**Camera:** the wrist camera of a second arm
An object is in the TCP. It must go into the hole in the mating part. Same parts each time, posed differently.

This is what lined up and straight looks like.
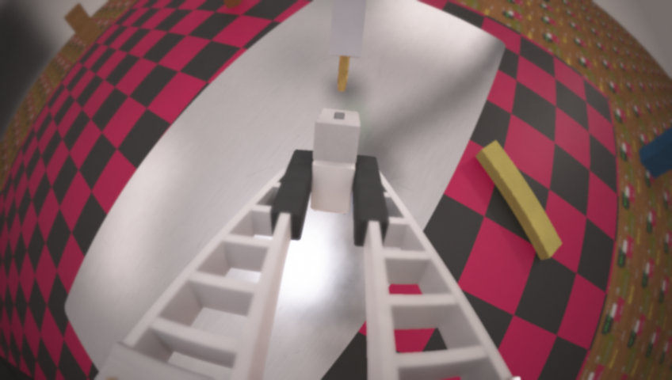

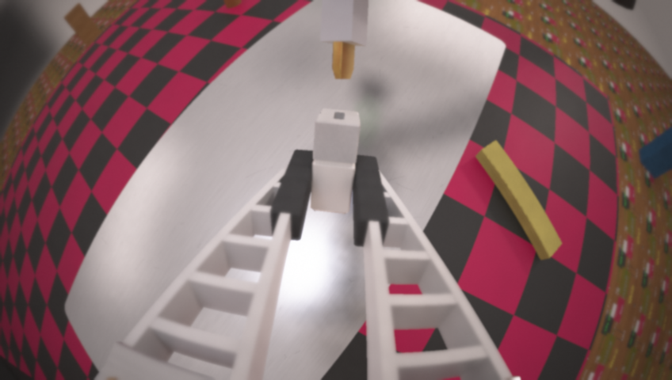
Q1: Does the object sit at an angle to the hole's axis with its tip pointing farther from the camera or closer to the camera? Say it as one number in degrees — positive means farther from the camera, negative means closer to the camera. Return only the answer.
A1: -2

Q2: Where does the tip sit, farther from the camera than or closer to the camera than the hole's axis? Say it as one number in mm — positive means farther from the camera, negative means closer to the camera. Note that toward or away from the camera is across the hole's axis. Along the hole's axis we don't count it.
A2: -3.6
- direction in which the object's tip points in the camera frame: [-0.04, 0.89, 0.45]

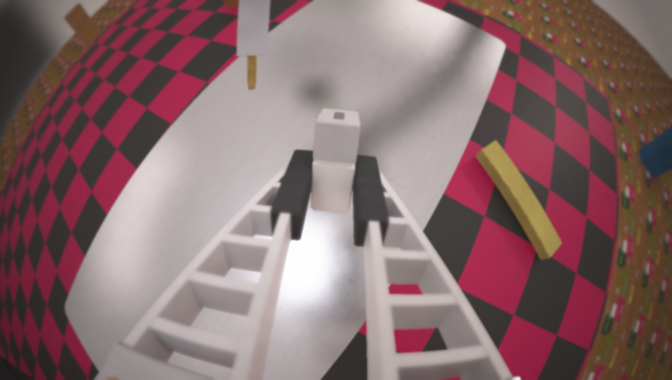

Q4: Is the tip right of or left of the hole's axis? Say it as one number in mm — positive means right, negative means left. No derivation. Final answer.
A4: -26.6

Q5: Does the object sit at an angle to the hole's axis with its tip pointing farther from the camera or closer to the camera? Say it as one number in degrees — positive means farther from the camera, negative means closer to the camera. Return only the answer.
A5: 0

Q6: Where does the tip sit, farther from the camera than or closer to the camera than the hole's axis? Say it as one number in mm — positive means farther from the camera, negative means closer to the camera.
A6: 4.3
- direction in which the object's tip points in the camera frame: [-0.07, 0.88, 0.47]

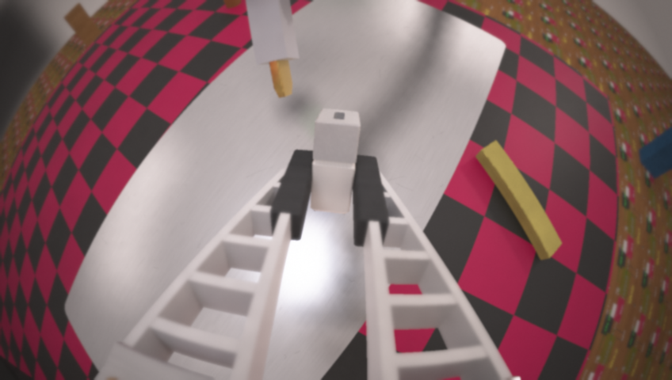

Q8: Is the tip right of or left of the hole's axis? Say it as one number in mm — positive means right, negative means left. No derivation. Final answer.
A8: -15.8

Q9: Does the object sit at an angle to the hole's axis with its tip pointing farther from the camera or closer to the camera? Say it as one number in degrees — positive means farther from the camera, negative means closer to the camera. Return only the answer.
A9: -3

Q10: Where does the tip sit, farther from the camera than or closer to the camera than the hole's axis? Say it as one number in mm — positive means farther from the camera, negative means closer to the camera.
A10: -3.3
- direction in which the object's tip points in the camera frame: [0.15, 0.89, 0.44]

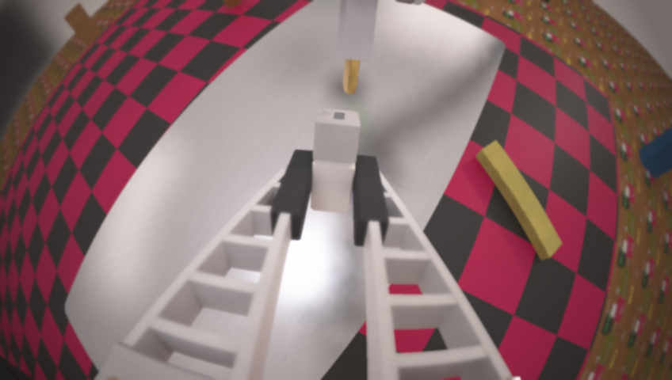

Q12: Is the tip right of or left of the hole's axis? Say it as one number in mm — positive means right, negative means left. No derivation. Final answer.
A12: 2.1

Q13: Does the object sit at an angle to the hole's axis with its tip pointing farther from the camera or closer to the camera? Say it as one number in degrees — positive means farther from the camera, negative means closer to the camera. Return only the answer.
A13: 0

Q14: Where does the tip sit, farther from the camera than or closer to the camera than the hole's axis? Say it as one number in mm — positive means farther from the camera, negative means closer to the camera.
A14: 2.7
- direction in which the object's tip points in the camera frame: [-0.09, 0.88, 0.47]

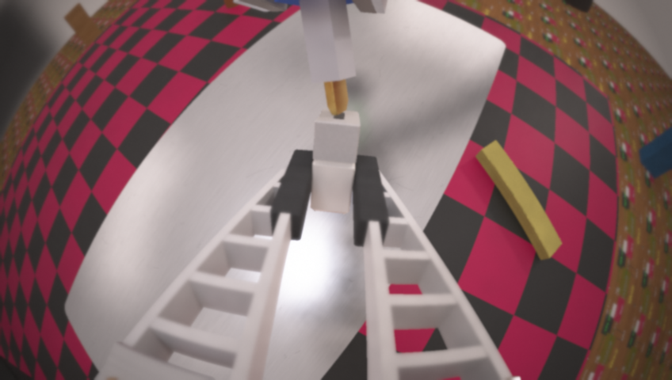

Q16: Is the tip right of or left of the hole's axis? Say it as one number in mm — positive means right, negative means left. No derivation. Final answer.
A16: 0.0

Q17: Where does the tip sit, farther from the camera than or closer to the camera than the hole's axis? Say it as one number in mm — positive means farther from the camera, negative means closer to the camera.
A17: -0.1
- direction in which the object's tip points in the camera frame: [0.13, 0.87, 0.47]

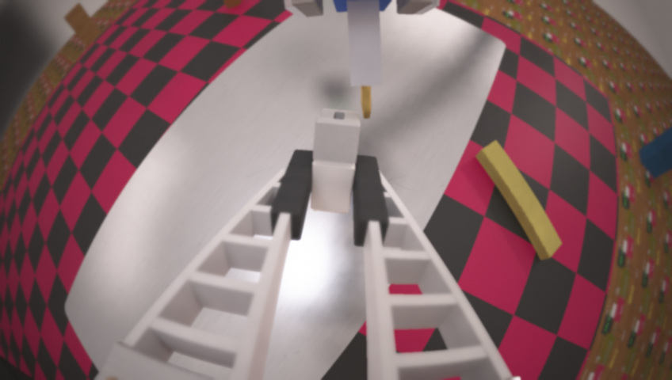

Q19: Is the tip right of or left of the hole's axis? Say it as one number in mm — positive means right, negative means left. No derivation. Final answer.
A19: 8.0

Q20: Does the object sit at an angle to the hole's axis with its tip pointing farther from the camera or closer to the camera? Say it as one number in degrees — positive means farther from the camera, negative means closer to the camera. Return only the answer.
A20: 2

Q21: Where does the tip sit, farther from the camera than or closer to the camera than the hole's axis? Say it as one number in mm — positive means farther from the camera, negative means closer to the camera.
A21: 2.4
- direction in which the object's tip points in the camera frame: [0.06, 0.87, 0.49]

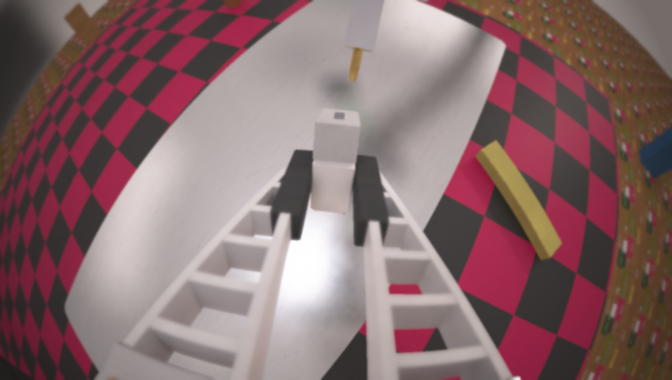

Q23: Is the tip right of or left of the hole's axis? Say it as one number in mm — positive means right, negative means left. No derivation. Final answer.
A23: 2.7

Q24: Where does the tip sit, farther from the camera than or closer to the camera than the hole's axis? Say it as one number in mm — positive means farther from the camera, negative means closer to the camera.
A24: 5.0
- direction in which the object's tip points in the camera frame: [-0.18, 0.87, 0.47]
